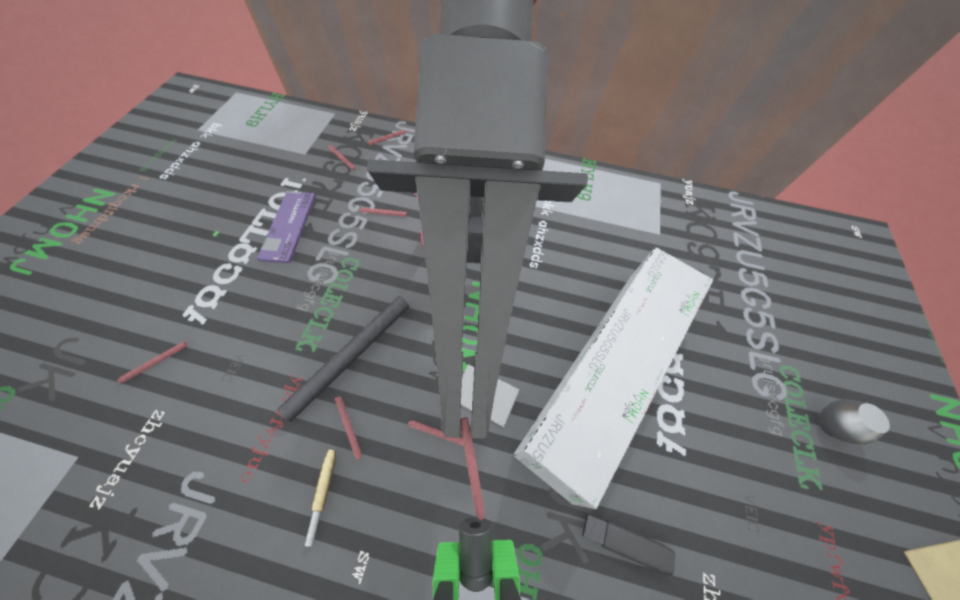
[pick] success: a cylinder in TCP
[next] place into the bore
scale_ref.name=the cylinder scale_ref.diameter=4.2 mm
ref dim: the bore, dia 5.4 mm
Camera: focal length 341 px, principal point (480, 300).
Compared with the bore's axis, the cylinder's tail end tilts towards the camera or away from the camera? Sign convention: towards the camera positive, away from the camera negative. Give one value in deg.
-5
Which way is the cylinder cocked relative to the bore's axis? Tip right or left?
right
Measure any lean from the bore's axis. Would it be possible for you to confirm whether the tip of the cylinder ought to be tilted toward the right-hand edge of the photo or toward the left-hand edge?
It ought to be tilted toward the left-hand edge.
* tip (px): (481, 518)
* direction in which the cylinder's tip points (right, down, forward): [0.19, 0.97, -0.18]
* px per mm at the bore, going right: 2.2
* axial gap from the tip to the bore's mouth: 3.1 mm
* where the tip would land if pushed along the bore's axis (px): (481, 526)
